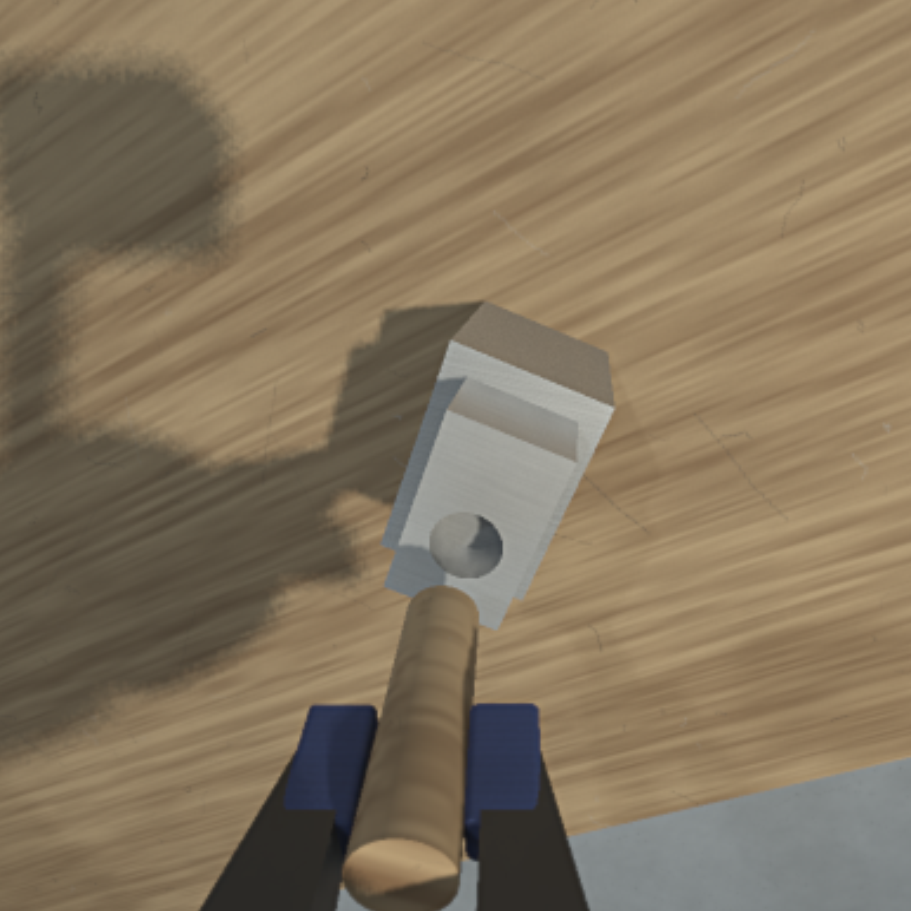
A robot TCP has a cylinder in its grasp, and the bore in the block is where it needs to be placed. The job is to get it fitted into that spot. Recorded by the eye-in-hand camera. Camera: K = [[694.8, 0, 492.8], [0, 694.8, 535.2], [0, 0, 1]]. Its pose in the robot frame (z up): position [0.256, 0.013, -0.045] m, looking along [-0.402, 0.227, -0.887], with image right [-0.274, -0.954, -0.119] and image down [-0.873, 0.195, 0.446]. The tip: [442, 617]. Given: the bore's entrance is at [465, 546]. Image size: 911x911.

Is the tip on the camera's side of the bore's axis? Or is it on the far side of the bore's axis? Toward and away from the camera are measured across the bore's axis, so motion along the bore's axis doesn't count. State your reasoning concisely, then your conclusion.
Tip at [442, 617], bore at [465, 546]
Gap along the axis ≈ 19.8 mm
Pushed straight in, it lands at [459, 567]
Its miss has a component of 22.2 px away from the camera
Scale that way ≈ 3.98 px/mm
Offset = 22.2 / 3.98 = 5.6 mm
Answer: Far side
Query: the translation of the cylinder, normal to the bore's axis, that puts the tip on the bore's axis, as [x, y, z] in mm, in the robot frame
[4.7, -3.0, 0.0]
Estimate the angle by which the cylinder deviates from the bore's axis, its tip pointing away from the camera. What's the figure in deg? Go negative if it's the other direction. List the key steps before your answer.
Tip at [442, 617]
50 mm back along its center line: [409, 828]
If it were straight, that would be at [372, 827]
The difference has a component of 8.0 px towards the camera
At about 5.23 px/mm, that's 8.0 / 5.23 = 1.5 mm
Its tail end leans asin(1.5 / 50) = 2° that way, so its tip points away from the camera
Answer: 2
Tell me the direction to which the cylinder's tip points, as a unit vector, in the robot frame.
[0.03, 0.09, -1.00]
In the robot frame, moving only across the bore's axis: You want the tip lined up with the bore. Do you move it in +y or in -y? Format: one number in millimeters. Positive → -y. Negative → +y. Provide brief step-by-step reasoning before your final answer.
Move right ≈ -0.1 mm, along [-0.55, -0.83, 0.00]
Move away from the camera ≈ -5.6 mm, along [-0.83, 0.55, 0.00]
y: -0.1 × -0.83 + -5.6 × 0.55 = -3.0 mm
Answer: 3.0
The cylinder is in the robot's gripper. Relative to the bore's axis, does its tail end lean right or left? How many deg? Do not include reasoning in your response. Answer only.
Right, 5°
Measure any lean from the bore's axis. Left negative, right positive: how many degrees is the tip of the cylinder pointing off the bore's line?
-5°
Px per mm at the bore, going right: 4.6
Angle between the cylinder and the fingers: 8°
